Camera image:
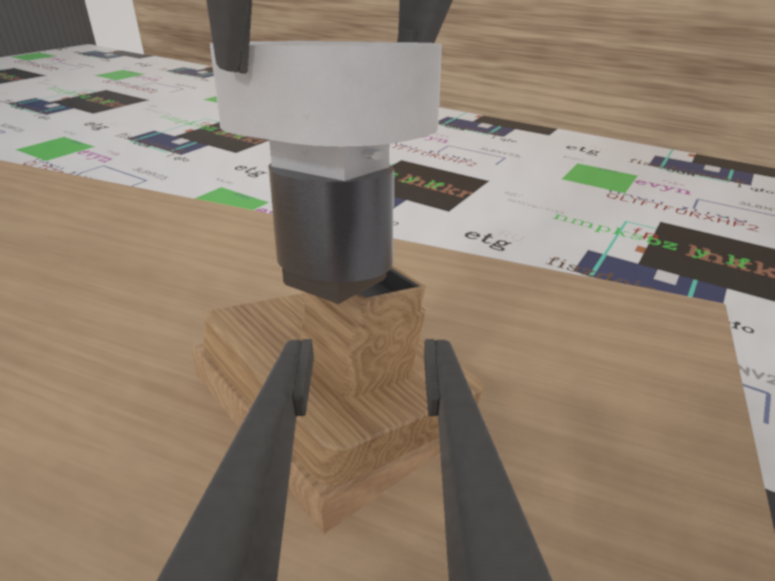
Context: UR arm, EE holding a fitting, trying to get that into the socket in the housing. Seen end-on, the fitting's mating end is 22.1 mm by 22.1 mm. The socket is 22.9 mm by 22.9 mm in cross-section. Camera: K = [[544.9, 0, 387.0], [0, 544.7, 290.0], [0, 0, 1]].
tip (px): (335, 282)

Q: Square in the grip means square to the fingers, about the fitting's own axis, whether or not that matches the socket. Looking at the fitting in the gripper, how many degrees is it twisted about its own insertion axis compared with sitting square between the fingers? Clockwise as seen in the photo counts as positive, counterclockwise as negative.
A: -12°

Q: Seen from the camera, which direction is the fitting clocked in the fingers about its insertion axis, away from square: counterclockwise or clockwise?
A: counterclockwise
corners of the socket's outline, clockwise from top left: (323, 266), (375, 258), (418, 285), (365, 296)
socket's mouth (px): (370, 276)

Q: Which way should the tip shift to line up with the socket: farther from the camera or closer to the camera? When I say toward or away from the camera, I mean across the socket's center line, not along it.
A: farther

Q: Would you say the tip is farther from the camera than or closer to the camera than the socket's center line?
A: closer

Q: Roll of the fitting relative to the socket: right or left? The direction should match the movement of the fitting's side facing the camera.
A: right

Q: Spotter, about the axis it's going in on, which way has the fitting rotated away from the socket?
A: Counterclockwise

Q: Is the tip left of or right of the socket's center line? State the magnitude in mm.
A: left, 10.8 mm

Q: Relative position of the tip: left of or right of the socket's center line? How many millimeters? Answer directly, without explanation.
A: left, 10.8 mm
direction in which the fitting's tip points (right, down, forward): [0.00, 0.90, 0.43]
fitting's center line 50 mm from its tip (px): (328, 111)
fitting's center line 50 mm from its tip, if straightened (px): (361, 114)
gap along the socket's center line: 2.7 mm
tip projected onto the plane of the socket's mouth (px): (334, 290)

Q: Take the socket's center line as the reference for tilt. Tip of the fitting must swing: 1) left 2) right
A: 1

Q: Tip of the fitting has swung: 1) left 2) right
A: 2
